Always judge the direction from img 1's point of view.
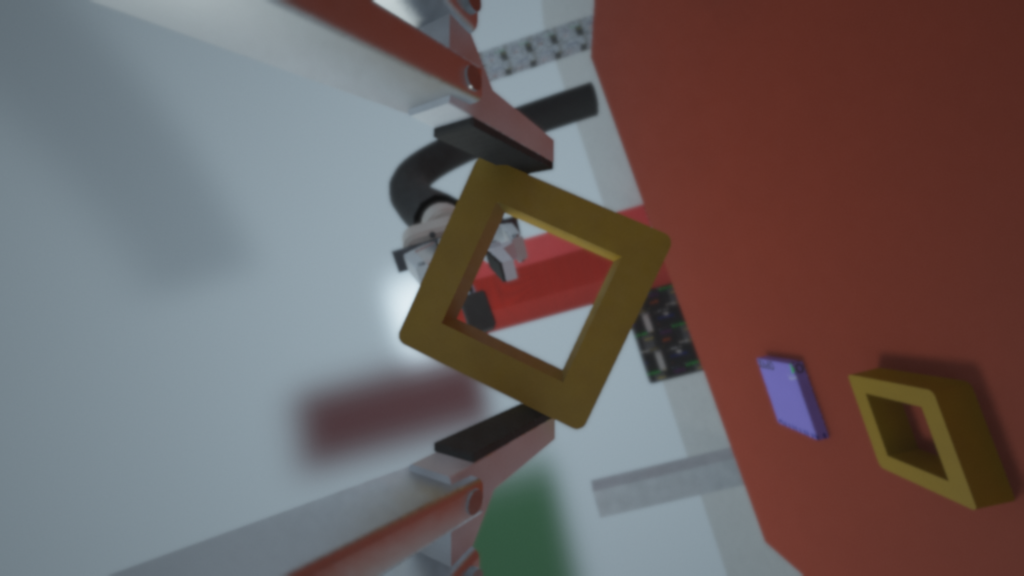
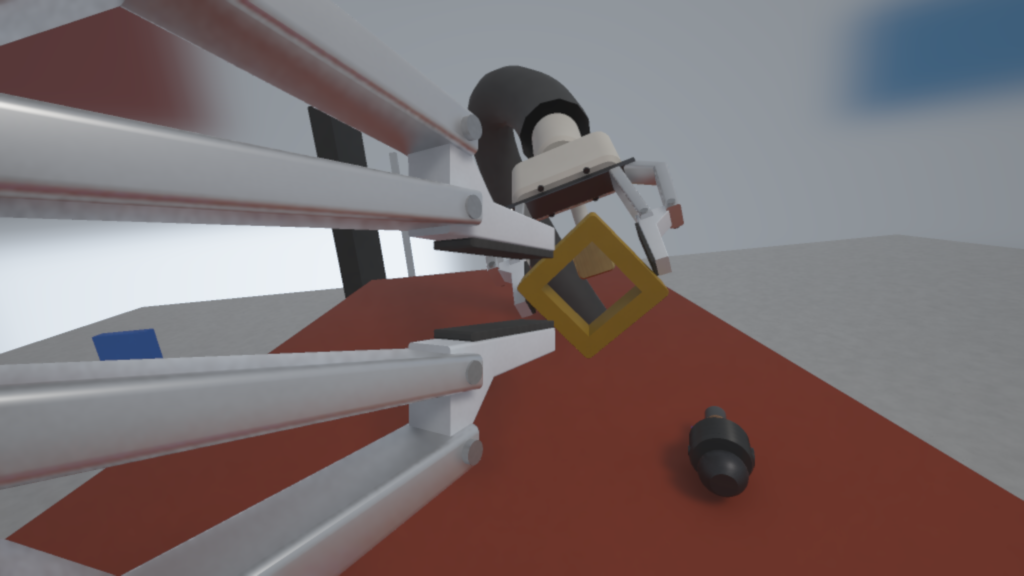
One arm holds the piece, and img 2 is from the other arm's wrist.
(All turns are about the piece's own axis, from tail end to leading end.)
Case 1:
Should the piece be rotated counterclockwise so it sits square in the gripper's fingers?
yes

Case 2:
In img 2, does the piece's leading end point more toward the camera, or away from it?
toward

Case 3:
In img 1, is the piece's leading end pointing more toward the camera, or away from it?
away

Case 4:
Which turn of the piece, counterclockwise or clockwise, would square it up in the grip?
counterclockwise
